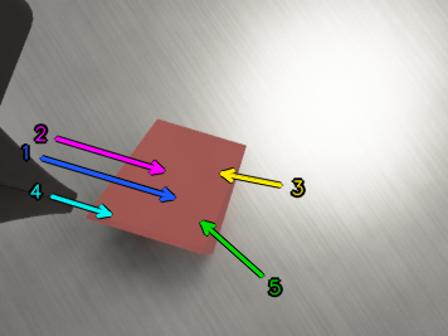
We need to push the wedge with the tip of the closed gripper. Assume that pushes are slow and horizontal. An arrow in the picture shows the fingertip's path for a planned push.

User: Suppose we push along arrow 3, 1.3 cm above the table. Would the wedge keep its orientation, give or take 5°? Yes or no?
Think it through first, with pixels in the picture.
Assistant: The push goes from (280, 185) to (222, 173).
In the picture, it goes mostly left.
The center of mass is at (174, 197).
The push's line passes above the center of mass.
Pushing left, above the center of mass, turns it counterclockwise.
Answer: No
